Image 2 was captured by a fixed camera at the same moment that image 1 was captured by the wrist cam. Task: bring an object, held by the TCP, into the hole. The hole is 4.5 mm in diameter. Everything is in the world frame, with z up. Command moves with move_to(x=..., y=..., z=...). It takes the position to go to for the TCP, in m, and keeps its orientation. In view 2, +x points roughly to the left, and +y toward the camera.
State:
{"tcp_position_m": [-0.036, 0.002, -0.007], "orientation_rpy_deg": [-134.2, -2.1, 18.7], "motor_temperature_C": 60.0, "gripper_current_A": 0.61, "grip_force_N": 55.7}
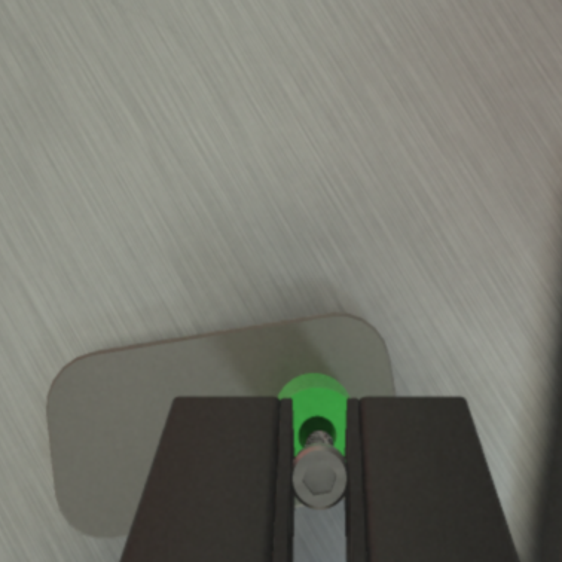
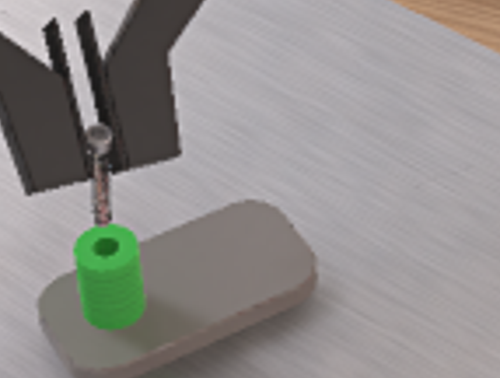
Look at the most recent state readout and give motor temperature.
60.0 C

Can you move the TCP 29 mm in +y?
move_to(x=-0.036, y=0.031, z=-0.007)

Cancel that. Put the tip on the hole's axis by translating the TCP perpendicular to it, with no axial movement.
move_to(x=-0.036, y=0.002, z=-0.007)
